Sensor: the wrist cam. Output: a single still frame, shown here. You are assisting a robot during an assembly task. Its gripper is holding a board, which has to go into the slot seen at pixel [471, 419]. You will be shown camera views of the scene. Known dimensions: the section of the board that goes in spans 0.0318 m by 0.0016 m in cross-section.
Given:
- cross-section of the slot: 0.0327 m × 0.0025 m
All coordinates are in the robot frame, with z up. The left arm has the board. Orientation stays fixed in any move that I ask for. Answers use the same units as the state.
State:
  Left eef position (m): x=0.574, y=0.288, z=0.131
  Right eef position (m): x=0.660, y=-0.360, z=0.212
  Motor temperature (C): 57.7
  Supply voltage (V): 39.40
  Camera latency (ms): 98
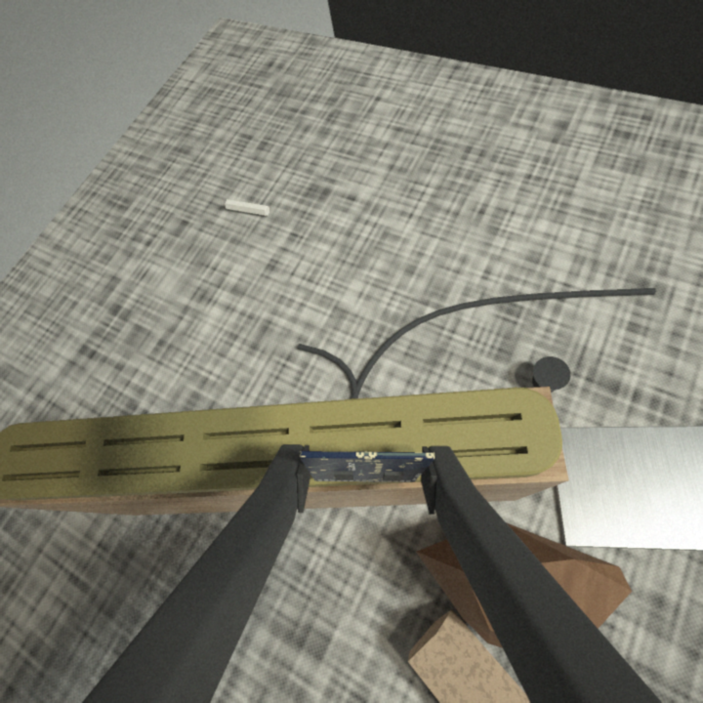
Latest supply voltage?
39.40 V
